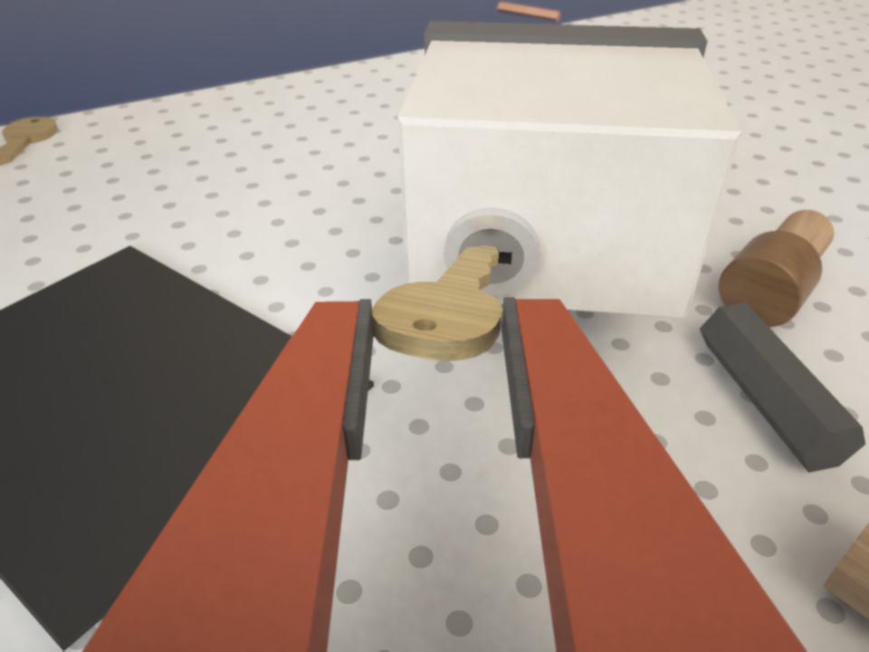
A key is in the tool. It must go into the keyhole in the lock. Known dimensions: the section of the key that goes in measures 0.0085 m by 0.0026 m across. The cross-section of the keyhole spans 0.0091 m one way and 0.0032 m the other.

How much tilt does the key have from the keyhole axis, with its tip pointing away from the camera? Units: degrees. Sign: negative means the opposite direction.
11

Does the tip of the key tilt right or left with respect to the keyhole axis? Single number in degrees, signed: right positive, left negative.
13

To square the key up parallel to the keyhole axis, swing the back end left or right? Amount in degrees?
13° right

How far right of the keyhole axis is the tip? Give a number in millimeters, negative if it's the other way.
-1

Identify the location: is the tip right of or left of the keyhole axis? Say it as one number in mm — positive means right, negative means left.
-1

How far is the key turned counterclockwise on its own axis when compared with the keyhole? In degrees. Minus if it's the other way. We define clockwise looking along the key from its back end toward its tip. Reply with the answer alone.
0

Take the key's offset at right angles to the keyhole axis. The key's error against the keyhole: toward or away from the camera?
Toward

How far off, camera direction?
4 mm too close to the camera.

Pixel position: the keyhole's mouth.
(491, 256)

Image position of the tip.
(489, 252)

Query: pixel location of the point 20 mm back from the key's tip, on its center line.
(460, 288)

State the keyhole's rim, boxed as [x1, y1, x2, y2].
[470, 249, 512, 264]

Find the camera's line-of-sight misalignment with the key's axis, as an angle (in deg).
26

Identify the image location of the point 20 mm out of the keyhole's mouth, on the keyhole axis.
(484, 313)

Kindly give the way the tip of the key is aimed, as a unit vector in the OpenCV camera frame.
[0.34, -0.43, 0.84]

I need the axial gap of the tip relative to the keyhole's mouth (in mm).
4

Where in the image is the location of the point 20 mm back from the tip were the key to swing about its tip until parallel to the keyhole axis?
(481, 310)

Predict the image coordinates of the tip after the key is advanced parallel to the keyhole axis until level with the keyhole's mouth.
(490, 241)
